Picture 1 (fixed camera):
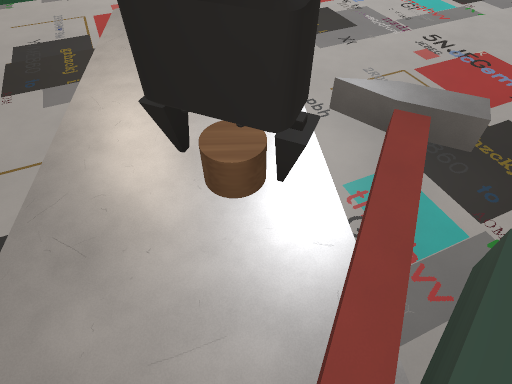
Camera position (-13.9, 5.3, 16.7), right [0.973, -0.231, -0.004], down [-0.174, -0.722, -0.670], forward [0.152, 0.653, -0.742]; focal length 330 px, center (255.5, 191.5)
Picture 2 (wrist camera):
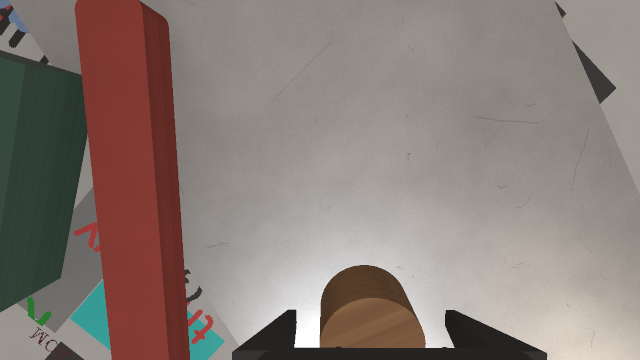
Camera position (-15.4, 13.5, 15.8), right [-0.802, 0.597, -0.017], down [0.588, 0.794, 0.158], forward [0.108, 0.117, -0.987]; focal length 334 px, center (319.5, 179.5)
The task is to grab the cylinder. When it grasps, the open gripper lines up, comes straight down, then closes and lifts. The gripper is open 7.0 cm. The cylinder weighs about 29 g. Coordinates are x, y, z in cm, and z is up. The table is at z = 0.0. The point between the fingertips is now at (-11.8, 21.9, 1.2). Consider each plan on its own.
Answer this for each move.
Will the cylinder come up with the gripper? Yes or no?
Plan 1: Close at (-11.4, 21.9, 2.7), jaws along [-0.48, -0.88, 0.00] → Yes
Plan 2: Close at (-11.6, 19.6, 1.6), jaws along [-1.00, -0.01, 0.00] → No
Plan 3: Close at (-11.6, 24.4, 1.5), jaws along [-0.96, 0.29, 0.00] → No
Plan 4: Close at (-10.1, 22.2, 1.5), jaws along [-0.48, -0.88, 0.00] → Yes
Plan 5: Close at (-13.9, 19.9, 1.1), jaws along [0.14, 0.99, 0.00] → No
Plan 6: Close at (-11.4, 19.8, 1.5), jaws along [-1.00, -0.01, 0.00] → No
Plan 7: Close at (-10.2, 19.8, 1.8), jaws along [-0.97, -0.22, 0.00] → No
